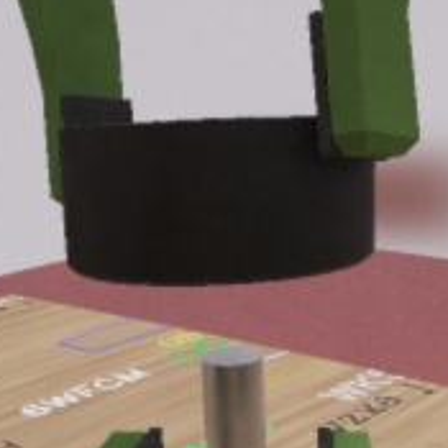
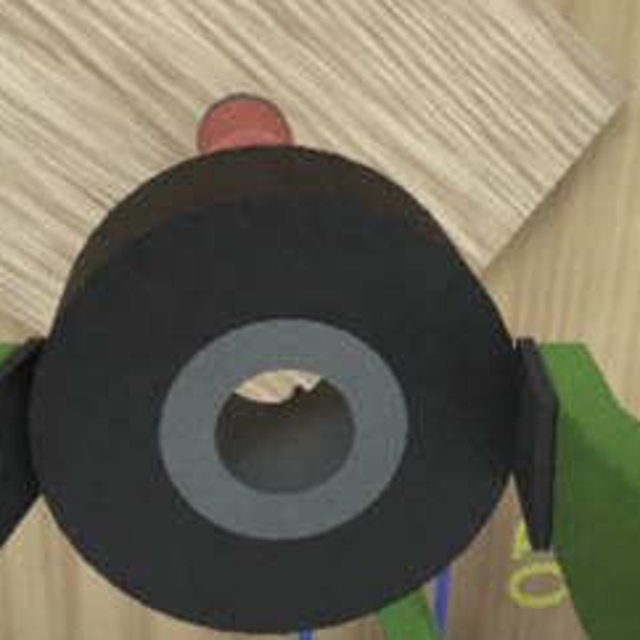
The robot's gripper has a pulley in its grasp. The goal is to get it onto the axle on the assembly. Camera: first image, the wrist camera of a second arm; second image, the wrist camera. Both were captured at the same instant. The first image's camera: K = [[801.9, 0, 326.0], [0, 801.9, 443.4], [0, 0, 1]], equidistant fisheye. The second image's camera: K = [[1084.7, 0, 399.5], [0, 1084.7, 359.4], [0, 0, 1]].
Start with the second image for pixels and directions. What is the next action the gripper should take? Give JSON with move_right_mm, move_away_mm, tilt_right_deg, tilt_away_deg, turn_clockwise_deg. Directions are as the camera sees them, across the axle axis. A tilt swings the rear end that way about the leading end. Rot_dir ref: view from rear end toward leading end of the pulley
{"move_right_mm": 0.7, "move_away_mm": -0.8, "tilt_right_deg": 0, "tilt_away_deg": 0, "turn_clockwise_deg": 0}
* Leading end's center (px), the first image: (220, 254)
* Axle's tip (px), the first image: (231, 355)
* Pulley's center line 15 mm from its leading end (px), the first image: (217, 145)
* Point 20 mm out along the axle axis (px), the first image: (226, 215)
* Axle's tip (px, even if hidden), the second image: (269, 290)
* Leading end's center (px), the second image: (272, 348)
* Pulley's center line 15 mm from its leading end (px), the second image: (282, 415)
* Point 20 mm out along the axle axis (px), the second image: (281, 361)
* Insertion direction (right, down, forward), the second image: [-0.17, -0.40, 0.90]
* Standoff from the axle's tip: 15 mm
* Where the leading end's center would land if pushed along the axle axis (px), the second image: (265, 298)
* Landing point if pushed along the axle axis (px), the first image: (224, 356)
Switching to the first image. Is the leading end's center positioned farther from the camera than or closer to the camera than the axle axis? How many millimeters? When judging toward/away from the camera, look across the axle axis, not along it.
0 mm
